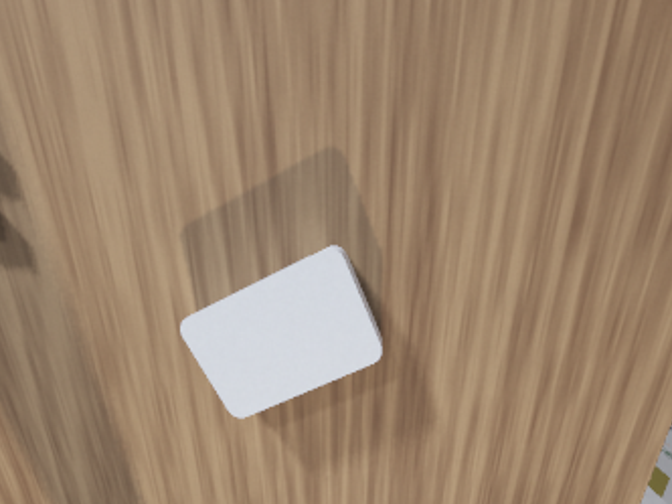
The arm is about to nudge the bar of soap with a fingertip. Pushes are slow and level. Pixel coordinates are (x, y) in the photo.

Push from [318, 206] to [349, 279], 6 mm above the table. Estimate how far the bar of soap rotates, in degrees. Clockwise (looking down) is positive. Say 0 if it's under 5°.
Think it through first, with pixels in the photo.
In the photo, it goes mostly down.
The center of mass is at [286, 335].
The push's line passes right of the center of mass.
Pushing down, right of the center of mass, turns it clockwise.
Answer: 20
